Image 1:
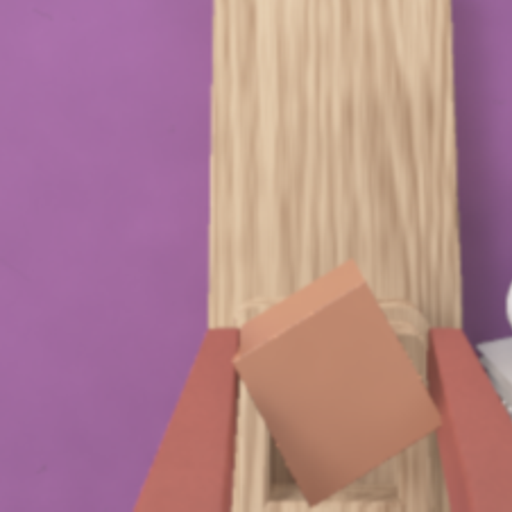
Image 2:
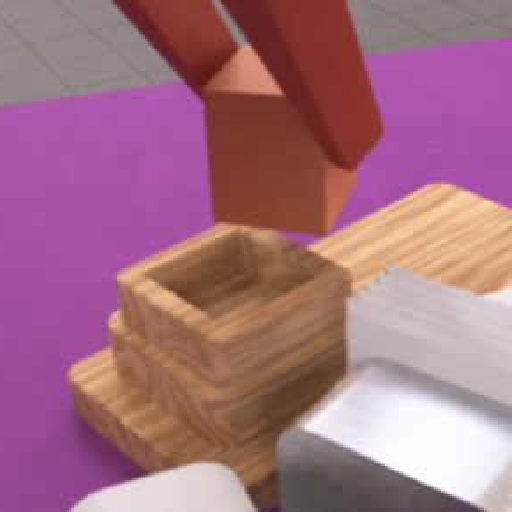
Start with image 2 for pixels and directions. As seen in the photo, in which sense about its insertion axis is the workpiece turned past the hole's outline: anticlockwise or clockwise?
anticlockwise
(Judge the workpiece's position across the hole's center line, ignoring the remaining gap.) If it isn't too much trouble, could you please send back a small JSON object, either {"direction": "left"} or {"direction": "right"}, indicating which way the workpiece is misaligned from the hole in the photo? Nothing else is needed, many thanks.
{"direction": "right"}
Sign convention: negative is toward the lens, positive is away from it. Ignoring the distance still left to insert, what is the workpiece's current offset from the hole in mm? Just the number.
8.5
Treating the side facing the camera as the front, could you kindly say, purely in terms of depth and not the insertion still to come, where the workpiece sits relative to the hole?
Behind it
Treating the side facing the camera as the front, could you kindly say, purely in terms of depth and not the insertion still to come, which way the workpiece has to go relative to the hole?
Toward the front
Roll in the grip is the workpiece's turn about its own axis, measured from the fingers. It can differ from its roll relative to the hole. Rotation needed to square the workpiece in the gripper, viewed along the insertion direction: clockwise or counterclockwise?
Clockwise
